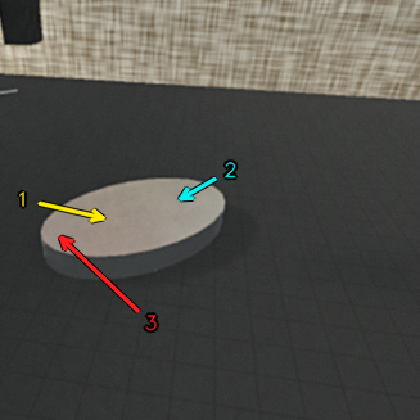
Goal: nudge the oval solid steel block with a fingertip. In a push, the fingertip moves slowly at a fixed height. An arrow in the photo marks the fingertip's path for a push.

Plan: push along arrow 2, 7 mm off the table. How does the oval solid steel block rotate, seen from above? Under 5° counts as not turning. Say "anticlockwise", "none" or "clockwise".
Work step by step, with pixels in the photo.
The push goes from [214, 179] to [180, 198].
In the photo, it goes mostly left.
The center of mass is at [138, 222].
The push's line passes through the center of mass.
Pushing left, through the center of mass, slides it with almost no turn.
Answer: none
